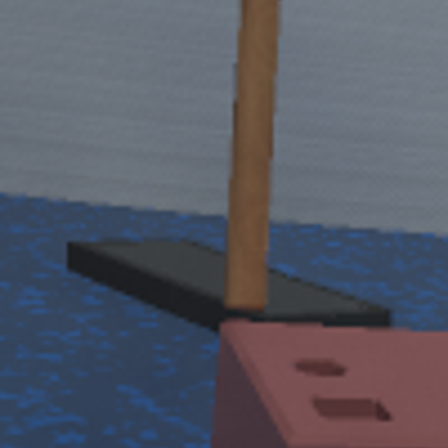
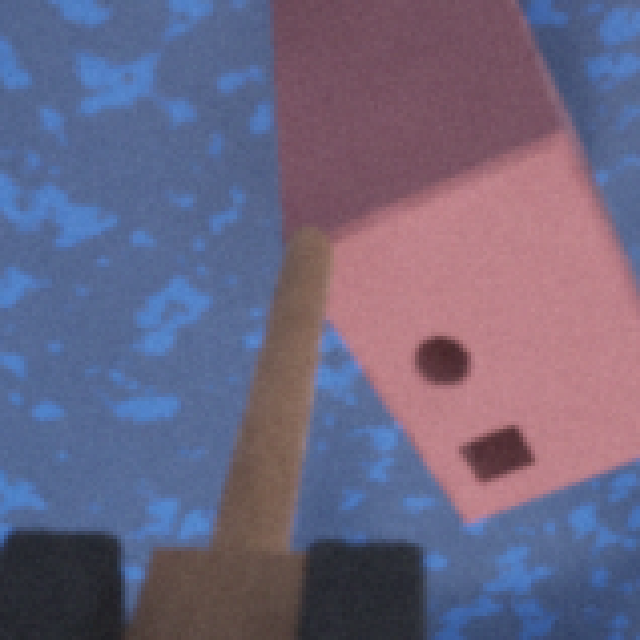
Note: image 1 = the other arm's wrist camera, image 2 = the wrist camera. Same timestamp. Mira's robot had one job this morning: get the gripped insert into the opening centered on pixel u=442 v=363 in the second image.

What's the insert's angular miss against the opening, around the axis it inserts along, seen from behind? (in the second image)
27 degrees clockwise

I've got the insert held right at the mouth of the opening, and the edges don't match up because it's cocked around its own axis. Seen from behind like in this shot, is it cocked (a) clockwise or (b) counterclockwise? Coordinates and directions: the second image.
a

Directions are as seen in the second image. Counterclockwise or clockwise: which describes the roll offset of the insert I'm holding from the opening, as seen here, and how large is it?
Clockwise, 27°.

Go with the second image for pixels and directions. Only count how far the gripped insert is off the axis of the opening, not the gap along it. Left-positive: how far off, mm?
13.6 mm

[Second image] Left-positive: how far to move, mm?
-13.6 mm

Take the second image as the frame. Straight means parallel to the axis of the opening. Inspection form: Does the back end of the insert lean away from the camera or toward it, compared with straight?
The back end leans 16° toward the camera.

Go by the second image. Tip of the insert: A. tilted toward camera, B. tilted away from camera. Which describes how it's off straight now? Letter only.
B

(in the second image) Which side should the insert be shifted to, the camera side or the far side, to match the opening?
The far side, 20.6 mm.

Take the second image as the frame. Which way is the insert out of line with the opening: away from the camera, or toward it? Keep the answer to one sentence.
It is out of line toward the camera.

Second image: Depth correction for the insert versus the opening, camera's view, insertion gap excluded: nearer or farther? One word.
farther

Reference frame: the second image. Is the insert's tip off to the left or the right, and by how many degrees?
The right, 5°

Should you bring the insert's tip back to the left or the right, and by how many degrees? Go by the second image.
The left, 5°

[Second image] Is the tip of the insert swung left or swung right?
It's swung right.
